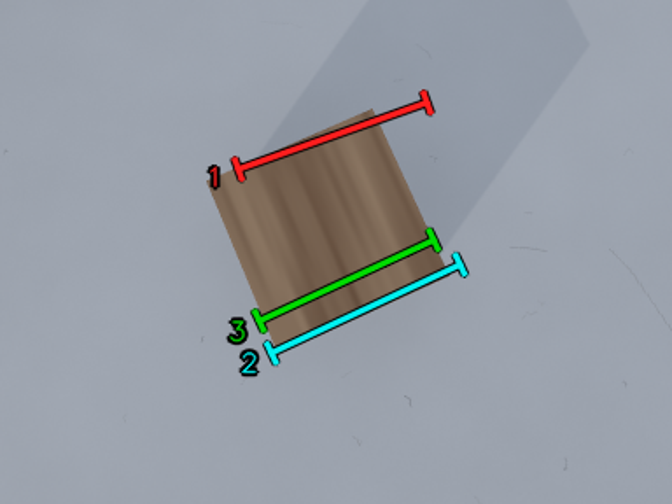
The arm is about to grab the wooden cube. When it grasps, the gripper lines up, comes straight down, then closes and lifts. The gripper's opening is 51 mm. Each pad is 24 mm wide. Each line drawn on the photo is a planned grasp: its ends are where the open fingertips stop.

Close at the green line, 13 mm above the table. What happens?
It's held firmly, and lifts cleanly.
